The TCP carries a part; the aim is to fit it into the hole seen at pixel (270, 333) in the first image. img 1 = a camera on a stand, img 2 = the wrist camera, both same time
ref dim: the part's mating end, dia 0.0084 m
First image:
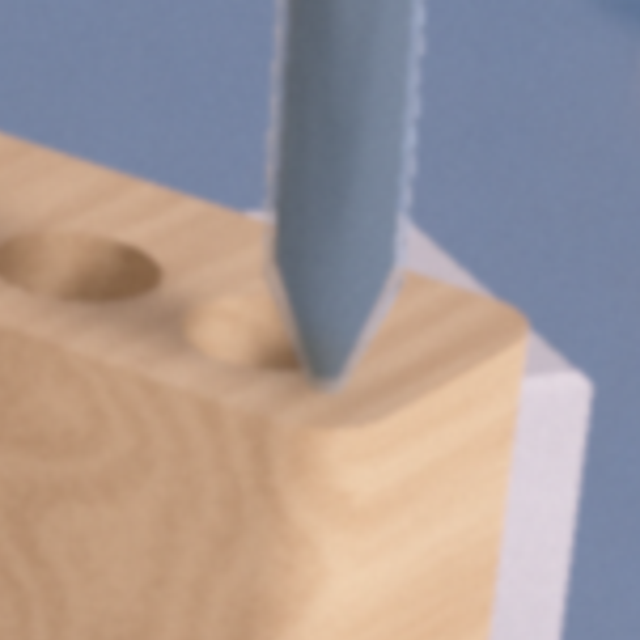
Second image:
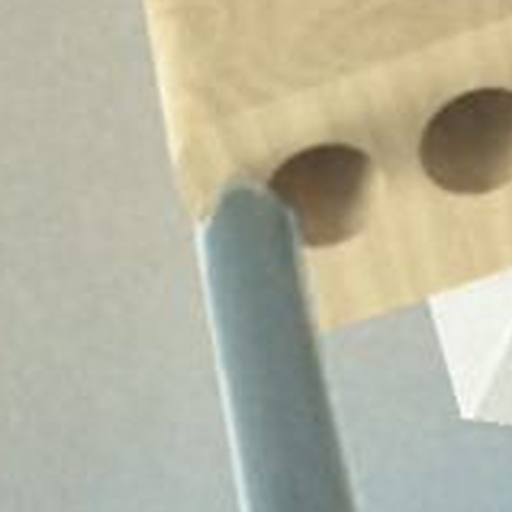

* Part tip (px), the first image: (325, 385)
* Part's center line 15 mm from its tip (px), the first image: (340, 157)
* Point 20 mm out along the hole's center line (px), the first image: (303, 25)
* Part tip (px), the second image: (236, 182)
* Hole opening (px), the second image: (324, 196)
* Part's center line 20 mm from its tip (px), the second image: (264, 324)
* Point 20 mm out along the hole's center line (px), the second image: (362, 350)
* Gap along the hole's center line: 0.2 mm
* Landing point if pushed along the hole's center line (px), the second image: (236, 181)
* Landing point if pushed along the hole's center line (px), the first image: (325, 388)
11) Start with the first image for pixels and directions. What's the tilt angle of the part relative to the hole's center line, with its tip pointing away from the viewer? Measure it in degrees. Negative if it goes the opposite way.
3
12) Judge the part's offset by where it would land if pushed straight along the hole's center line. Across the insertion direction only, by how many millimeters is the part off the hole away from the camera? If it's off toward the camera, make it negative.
-7.2 mm
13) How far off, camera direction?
7.2 mm too close to the camera.
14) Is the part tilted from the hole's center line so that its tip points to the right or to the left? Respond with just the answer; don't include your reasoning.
Right
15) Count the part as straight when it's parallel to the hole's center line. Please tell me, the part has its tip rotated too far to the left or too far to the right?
Too far to the right.
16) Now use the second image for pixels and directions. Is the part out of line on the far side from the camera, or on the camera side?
On the camera side, 3.8 mm.
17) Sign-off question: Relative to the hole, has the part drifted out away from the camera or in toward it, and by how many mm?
In toward the camera, 3.8 mm
